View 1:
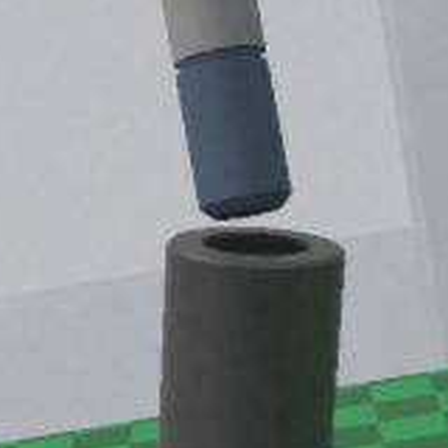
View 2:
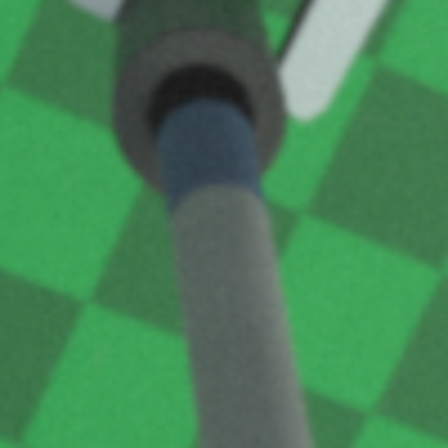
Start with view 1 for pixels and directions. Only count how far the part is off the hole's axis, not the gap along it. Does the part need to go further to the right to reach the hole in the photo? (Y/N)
Y
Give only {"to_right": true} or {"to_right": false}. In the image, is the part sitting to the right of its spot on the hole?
{"to_right": false}
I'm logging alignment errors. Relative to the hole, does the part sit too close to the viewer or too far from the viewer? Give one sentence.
It sits too far from the viewer.
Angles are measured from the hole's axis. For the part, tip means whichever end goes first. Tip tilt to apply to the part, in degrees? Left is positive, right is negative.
+13°
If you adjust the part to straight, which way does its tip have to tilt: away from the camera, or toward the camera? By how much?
Away from the camera, 18 degrees
